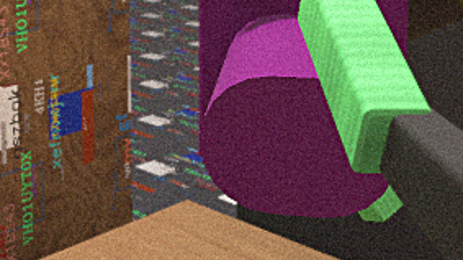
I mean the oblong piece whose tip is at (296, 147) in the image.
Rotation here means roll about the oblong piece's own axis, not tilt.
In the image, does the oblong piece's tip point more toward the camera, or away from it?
Toward
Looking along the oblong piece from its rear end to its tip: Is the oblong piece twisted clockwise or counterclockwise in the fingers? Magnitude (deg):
30° counterclockwise
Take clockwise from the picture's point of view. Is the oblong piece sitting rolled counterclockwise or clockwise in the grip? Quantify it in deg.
30° clockwise
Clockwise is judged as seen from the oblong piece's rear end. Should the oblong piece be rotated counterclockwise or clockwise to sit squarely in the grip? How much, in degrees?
30° clockwise
